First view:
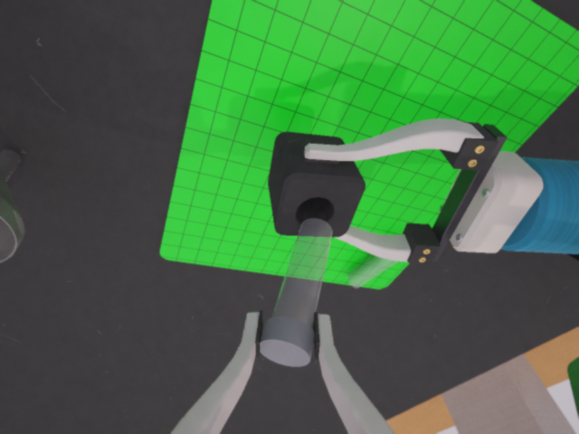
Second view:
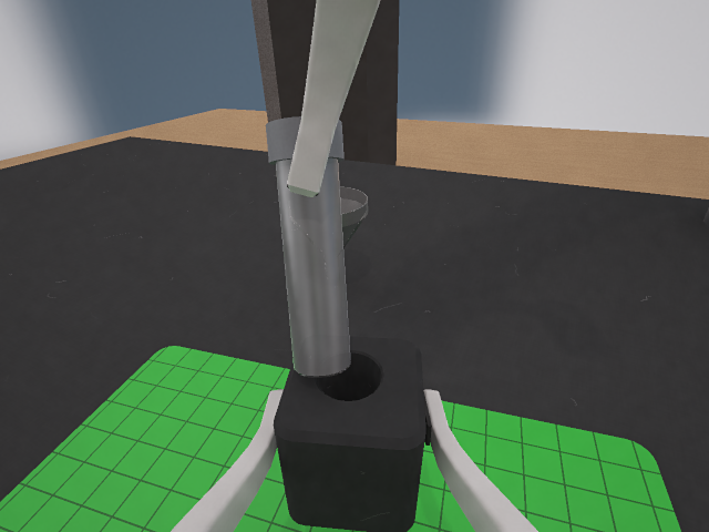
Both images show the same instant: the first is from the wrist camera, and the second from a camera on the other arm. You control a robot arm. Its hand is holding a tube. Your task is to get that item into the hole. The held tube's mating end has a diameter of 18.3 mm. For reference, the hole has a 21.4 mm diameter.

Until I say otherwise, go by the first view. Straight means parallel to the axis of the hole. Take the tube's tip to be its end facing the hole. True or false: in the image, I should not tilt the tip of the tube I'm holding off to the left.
False
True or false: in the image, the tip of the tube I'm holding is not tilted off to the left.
True
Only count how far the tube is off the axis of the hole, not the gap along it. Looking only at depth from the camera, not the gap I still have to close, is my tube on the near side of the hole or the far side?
It's on the far side.
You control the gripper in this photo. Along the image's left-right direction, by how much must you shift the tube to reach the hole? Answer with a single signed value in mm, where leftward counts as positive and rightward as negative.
-1.8 mm
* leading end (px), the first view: [316, 229]
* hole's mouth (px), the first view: [315, 213]
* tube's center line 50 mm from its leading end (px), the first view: [297, 303]
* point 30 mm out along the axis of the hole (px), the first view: [327, 252]
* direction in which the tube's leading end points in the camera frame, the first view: [0.24, -0.67, 0.71]
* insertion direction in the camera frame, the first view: [-0.14, -0.67, 0.73]
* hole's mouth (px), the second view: [349, 373]
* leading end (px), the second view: [322, 366]
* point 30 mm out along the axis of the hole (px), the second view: [347, 298]
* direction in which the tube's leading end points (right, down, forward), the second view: [0.06, 0.98, 0.17]
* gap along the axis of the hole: 4.4 mm
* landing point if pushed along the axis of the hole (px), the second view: [323, 376]
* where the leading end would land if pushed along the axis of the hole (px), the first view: [315, 223]
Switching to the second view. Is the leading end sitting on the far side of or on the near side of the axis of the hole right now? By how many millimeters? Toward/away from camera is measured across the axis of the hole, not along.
near side, 0.5 mm
